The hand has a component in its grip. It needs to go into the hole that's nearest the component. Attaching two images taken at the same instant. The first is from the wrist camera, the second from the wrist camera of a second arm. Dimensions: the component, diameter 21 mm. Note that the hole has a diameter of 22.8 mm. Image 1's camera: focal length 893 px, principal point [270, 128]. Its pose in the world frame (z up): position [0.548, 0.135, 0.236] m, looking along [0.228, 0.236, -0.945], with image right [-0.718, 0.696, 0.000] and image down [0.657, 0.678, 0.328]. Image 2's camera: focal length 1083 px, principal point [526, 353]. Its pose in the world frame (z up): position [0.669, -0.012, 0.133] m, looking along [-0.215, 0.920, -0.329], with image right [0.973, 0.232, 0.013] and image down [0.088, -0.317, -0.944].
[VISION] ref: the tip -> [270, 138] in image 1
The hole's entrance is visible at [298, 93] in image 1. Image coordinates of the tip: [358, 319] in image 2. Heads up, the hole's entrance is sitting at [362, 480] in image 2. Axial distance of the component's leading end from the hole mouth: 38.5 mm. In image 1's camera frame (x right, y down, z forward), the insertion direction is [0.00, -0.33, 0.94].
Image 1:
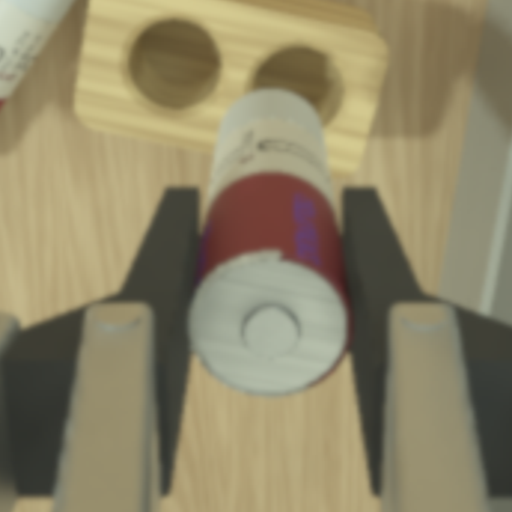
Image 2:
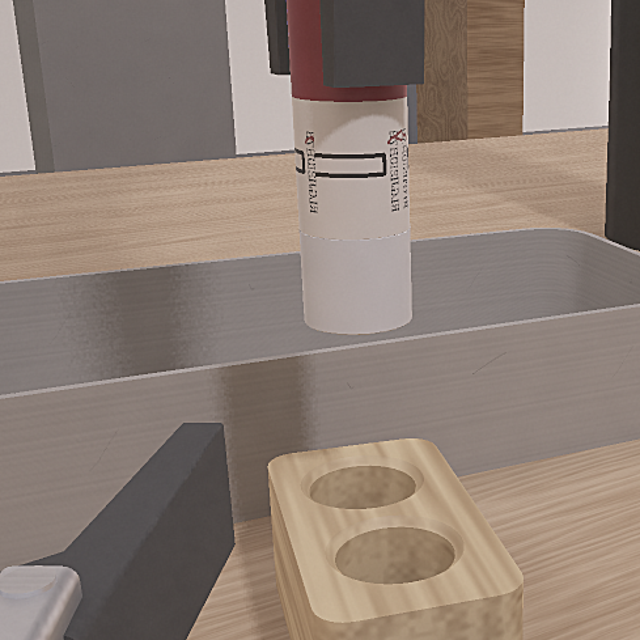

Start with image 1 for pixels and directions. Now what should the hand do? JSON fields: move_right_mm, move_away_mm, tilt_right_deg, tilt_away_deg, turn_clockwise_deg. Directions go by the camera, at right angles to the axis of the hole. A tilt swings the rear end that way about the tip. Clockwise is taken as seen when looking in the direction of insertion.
{"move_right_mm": 6.5, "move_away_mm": 2.7, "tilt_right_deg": 0, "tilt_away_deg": 0, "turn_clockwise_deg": 0}

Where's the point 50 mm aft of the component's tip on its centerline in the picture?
[270, 254]

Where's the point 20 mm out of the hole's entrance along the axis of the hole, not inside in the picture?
[300, 120]

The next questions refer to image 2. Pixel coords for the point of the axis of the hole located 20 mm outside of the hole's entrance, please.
[359, 394]

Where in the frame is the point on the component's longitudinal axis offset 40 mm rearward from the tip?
[350, 113]

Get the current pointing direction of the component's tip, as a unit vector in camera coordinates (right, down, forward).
[-0.01, 0.94, 0.33]

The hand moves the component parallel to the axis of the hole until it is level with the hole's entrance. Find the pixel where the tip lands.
[365, 495]

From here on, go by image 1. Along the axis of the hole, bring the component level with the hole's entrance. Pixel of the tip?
[270, 84]

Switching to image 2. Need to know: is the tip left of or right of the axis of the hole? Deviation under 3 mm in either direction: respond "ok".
ok

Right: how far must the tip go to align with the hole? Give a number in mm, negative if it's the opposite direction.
-0.5
